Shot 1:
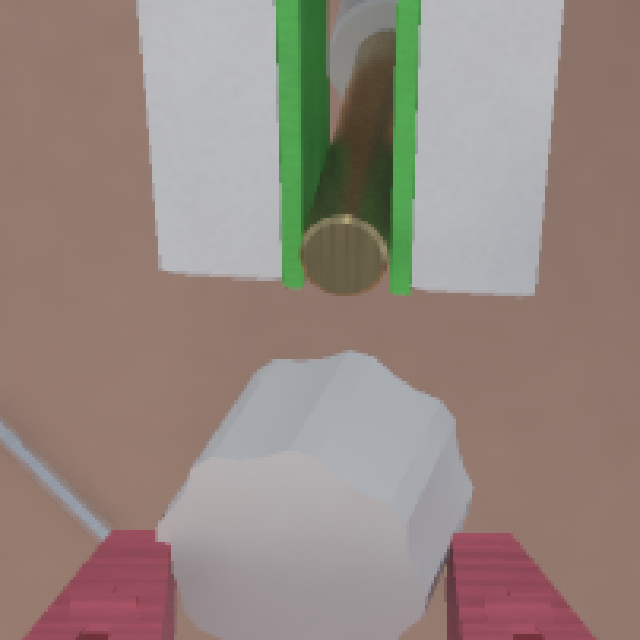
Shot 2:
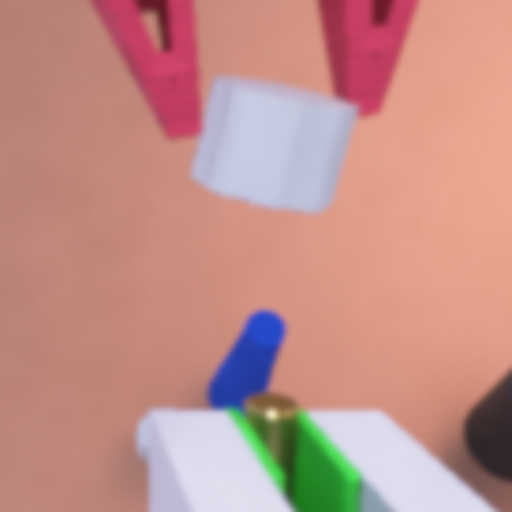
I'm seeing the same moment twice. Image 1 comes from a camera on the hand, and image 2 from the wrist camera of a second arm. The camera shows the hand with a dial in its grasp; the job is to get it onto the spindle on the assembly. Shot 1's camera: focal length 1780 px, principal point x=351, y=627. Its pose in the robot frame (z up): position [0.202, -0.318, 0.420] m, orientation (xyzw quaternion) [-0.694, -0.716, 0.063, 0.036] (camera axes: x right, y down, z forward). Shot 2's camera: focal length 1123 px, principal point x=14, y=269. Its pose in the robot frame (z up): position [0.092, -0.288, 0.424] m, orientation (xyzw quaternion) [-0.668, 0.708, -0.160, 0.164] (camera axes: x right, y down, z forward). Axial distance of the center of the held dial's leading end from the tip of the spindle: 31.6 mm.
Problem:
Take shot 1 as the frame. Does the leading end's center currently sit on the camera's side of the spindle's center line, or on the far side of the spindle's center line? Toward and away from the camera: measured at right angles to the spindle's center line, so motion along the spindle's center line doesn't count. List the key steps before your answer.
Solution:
Shot 1: leading end at x=347, y=463, spindle at x=343, y=259
Shot 2: leading end at x=259, y=192, spindle at x=272, y=402
Let g be the gap along the axis, d the offset away from shot 1's camera, and s the offset to the right in shot 1
s ≈ 4.0 mm
In shot 1 it looks 14.8 mm out along the axis: 0.45 g + 0.89 d - 0.02 s = 14.8
In shot 2 it looks 29.1 mm out along the axis: 0.92 g + 0.4 d - 0.03 s = 29.1
Solving: g = 31.4 mm, d = 0.8 mm
So: far side
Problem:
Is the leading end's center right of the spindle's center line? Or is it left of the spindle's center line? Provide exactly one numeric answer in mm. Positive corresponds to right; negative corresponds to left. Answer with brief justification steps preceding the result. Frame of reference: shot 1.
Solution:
Leading end at x=347, y=463, spindle at x=343, y=259
Gap along the axis ≈ 31.6 mm
Pushed straight on, it lands at x=385, y=274
Its miss has a component of 44.8 px right
Scale that way ≈ 11.08 px/mm
Offset = 44.8 / 11.08 = 4.0 mm
So: +4.0
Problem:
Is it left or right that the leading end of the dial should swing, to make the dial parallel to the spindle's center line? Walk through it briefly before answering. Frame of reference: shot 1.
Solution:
Leading end at x=347, y=463
10 mm back along its center line: x=308, y=535
If it were straight, that would be at x=332, y=537
The difference has a component of 24.5 px left
At about 13.86 px/mm, that's 24.5 / 13.86 = 1.8 mm
Its tail end leans asin(1.8 / 10) = 10° that way, so its leading end points right
So: left
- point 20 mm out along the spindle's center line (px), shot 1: x=316, y=369
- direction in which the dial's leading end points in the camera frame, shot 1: [0.28, -0.59, 0.75]
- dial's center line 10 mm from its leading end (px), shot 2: x=277, y=123
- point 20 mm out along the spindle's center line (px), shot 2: x=282, y=273
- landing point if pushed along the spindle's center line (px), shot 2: x=244, y=398
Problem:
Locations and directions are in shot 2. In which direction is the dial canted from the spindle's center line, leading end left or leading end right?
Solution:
left
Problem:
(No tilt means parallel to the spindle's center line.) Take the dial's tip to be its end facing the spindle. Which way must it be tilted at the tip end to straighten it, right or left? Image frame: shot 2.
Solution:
right
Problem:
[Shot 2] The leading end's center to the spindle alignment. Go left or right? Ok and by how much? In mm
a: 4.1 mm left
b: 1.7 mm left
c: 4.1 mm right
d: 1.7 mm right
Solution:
c
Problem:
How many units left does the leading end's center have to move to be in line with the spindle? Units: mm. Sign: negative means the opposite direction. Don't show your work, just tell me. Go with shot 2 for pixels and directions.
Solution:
-4.1
